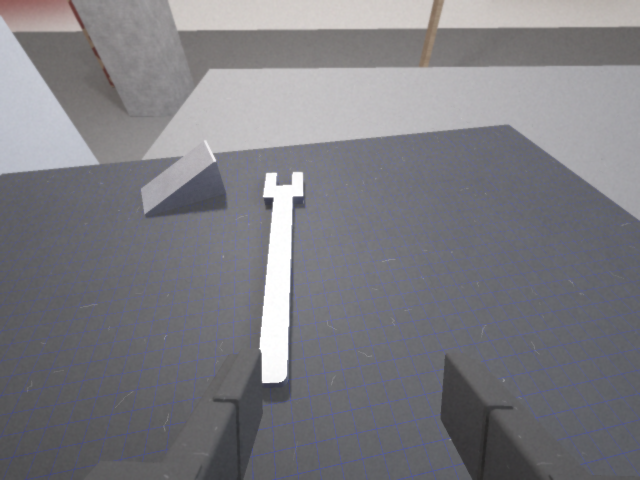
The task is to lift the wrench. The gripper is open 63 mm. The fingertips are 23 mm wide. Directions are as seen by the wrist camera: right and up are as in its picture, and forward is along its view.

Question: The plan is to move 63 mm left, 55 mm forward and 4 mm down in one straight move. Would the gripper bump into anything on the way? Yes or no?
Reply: No

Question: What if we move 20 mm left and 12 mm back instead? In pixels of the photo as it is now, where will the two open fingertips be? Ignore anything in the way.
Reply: (189, 401) and (392, 406)

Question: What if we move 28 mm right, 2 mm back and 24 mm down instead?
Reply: (341, 453) and (524, 459)

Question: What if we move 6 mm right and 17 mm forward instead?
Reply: (286, 361) and (439, 365)

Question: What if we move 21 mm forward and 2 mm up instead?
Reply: (272, 352) and (420, 355)

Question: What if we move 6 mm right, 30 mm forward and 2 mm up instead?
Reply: (289, 345) and (427, 348)

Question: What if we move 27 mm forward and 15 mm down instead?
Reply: (274, 386) and (415, 389)

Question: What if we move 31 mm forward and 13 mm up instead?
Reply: (276, 319) and (413, 322)

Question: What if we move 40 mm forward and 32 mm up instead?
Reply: (278, 277) and (407, 279)
